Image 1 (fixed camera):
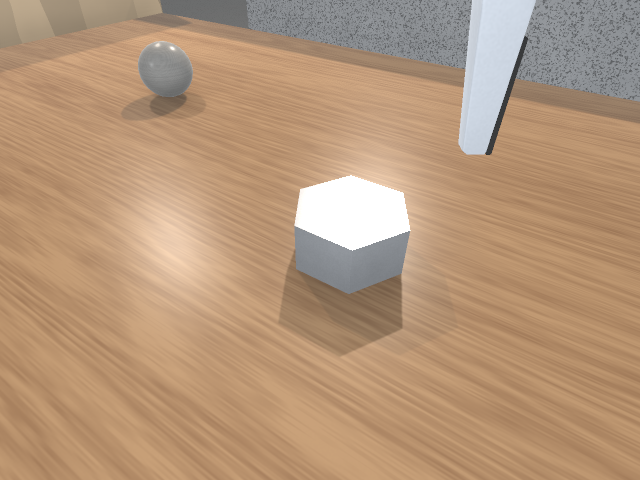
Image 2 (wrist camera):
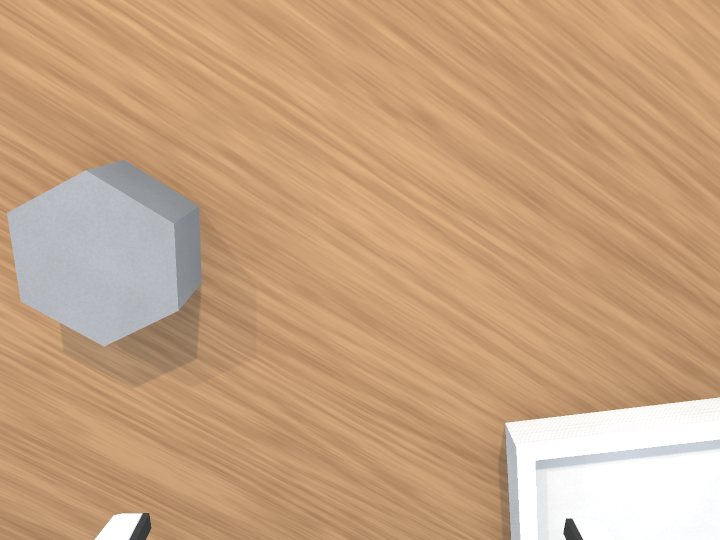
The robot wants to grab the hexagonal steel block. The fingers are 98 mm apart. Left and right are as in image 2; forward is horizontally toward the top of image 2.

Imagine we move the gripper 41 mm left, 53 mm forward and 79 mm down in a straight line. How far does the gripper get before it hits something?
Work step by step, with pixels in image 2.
Path of the gripper's tip: (358, 522) to (240, 226)
Height above the table: 79 mm to 0 mm
After 70 mm, a finger hits the hexagonal steel block at (111, 301).
Answer: About 70 mm
